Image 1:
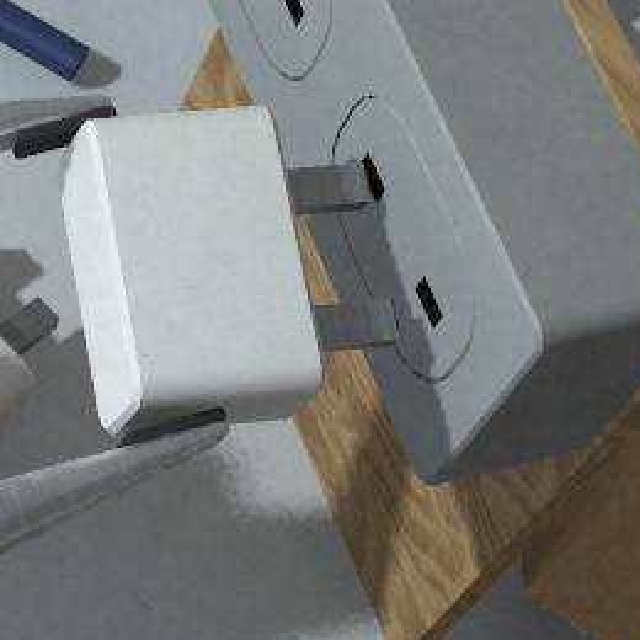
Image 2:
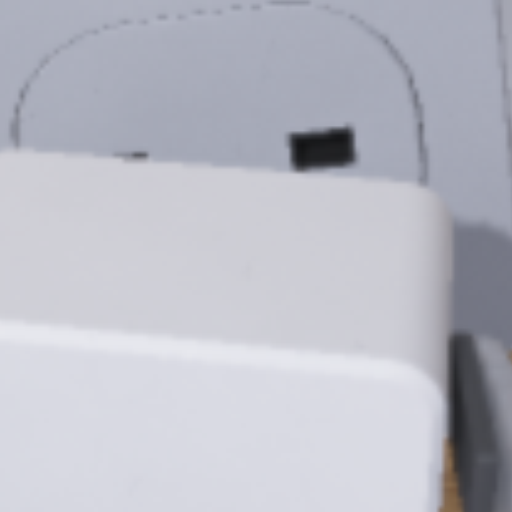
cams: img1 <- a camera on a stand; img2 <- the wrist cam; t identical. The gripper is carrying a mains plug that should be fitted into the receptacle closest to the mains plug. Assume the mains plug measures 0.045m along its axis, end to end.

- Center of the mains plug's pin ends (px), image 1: [379, 253]
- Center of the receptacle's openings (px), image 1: [400, 239]
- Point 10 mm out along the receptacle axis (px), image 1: [340, 253]
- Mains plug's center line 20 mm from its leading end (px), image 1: [252, 264]
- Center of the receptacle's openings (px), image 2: [220, 162]
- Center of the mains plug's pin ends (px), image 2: [233, 182]
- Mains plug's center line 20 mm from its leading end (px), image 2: [203, 289]
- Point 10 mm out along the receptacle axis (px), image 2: [220, 209]
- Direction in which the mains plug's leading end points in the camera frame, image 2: [0.17, -0.38, 0.91]
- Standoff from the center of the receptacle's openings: 3.8 mm
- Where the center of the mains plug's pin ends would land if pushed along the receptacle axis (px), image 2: [233, 165]
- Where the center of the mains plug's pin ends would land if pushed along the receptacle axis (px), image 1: [402, 248]
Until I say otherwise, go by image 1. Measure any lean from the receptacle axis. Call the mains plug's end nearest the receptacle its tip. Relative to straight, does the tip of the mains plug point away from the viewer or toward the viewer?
toward
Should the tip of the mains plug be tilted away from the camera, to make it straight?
Yes
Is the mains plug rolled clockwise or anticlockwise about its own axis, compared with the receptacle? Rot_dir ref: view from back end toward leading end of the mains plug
Clockwise
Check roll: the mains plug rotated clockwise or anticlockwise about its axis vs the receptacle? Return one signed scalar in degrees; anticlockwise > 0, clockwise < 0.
-9
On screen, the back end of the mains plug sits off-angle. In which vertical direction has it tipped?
Up
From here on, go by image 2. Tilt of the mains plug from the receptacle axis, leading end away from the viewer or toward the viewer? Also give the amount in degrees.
Toward, 2 degrees
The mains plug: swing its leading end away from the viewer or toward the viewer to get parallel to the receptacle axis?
Away
